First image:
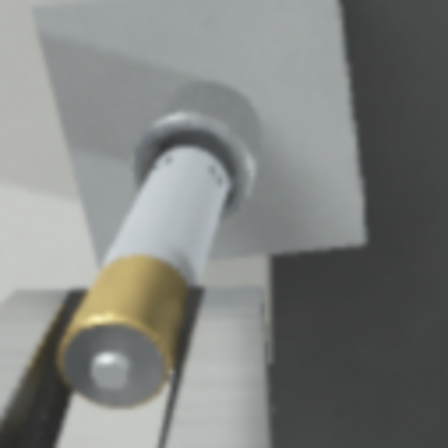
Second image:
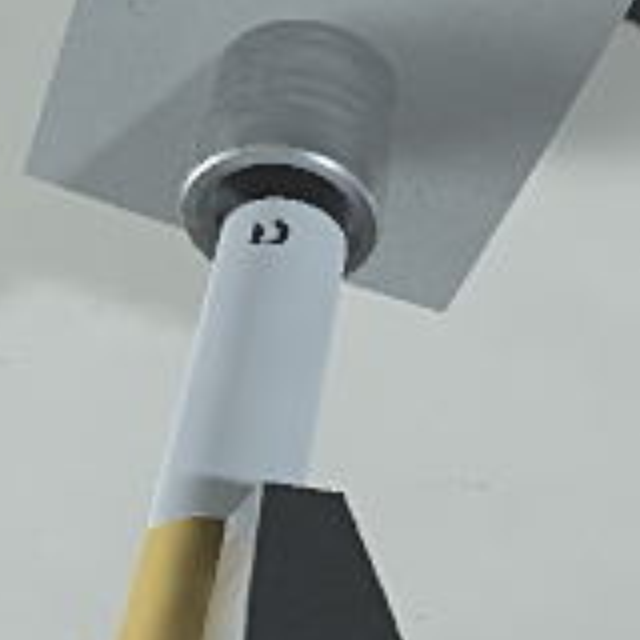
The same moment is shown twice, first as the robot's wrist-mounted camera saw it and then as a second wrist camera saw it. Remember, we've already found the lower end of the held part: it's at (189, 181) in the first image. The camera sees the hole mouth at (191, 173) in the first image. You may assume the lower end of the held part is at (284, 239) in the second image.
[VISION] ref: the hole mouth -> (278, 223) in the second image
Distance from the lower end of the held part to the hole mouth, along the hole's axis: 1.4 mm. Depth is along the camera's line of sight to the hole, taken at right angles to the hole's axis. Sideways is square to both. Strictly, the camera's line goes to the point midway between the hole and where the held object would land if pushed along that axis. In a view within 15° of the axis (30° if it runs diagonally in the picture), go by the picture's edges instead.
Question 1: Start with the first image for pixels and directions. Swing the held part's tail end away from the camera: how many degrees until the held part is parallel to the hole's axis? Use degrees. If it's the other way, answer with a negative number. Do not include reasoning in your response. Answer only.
0
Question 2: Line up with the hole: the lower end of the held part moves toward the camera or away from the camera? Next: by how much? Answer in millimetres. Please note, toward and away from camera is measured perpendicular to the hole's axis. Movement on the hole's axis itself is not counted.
toward, 0.7 mm
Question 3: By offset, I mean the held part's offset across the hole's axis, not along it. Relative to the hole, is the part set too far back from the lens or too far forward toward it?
Too far back from the lens, 0.7 mm.
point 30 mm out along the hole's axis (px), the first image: (148, 276)
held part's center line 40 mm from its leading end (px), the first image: (123, 342)
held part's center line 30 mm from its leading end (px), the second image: (220, 541)
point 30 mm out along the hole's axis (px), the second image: (212, 519)
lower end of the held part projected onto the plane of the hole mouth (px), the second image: (286, 228)
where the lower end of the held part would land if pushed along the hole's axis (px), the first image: (191, 178)
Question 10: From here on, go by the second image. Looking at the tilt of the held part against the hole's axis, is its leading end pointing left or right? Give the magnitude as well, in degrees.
0°
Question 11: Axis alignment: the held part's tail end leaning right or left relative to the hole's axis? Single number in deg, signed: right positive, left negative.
0
